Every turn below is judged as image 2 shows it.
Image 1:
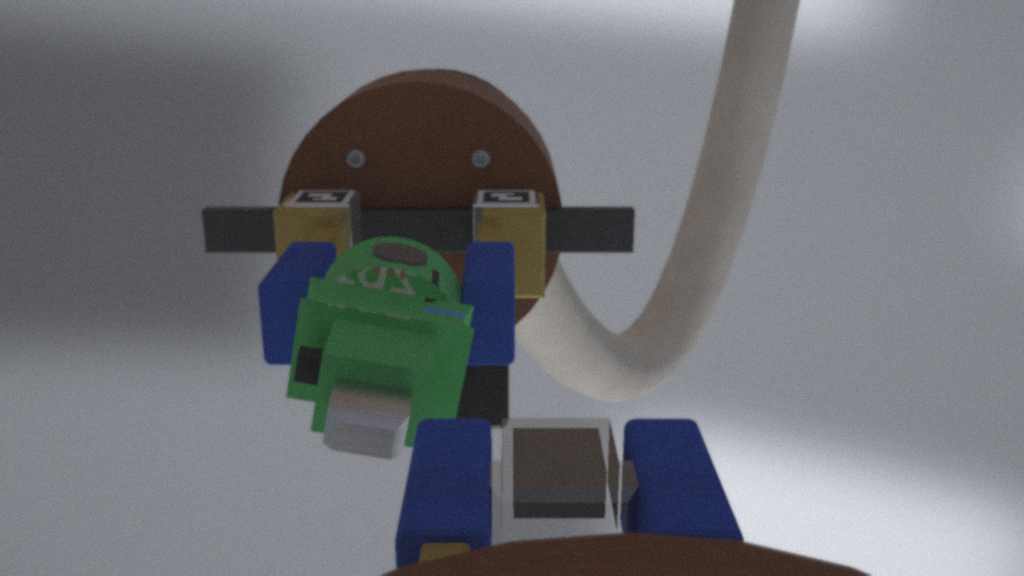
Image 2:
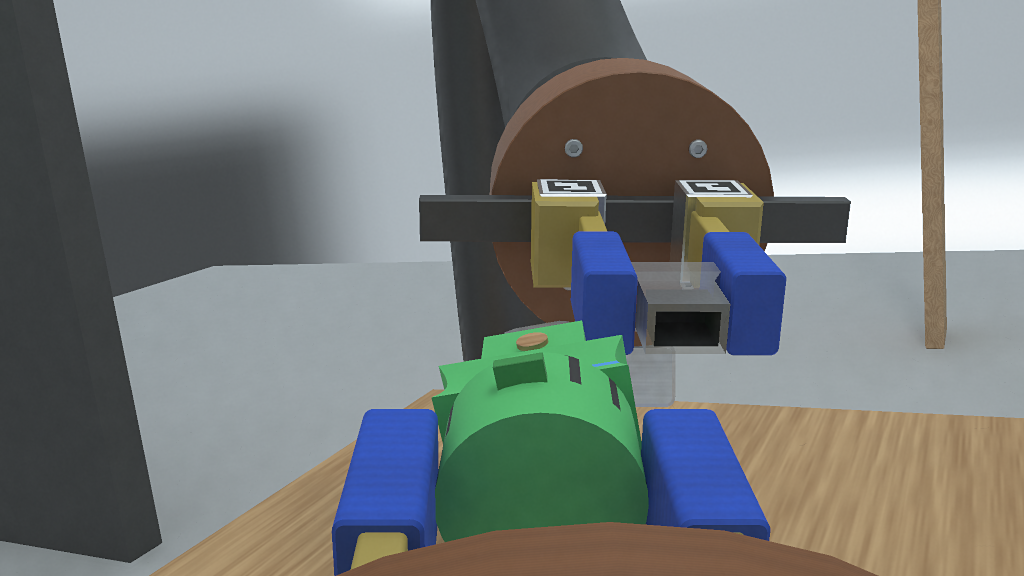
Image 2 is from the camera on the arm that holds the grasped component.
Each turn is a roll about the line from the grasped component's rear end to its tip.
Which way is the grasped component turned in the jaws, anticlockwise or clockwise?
Anticlockwise
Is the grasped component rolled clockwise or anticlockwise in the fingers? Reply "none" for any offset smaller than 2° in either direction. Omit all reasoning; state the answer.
Anticlockwise
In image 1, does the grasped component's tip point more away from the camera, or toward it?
Toward
